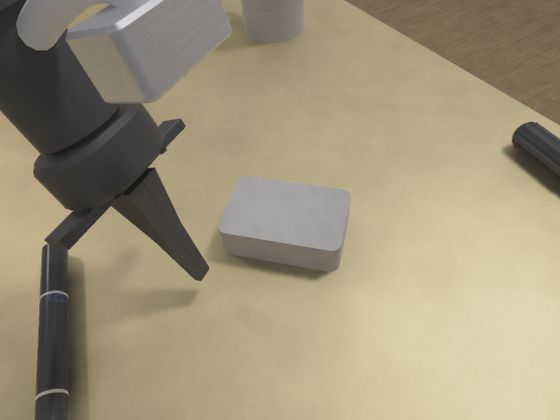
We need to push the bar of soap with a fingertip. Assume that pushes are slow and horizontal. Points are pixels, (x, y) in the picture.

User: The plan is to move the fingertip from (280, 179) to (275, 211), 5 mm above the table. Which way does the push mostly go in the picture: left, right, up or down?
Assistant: down

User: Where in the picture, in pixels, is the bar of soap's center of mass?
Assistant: (286, 221)

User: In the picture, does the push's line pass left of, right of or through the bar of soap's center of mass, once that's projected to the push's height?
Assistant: Left of it

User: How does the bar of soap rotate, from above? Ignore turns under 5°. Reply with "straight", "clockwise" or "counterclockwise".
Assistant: counterclockwise
